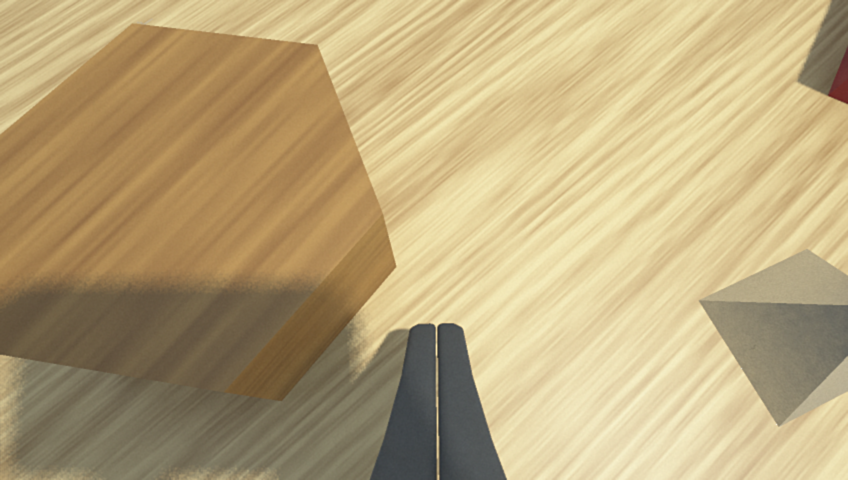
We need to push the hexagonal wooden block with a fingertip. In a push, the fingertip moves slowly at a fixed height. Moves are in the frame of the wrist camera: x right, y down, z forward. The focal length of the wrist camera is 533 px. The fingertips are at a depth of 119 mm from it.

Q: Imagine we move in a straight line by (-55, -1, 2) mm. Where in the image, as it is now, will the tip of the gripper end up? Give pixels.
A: (192, 322)

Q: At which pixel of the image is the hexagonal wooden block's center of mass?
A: (209, 218)

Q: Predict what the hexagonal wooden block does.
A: It slides, and turns clockwise by about 30° (seen from above).

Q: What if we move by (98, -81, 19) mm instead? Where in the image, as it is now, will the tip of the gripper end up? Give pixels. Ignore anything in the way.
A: (814, 4)

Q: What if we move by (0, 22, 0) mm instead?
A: (436, 428)

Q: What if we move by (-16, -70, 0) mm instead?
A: (363, 16)
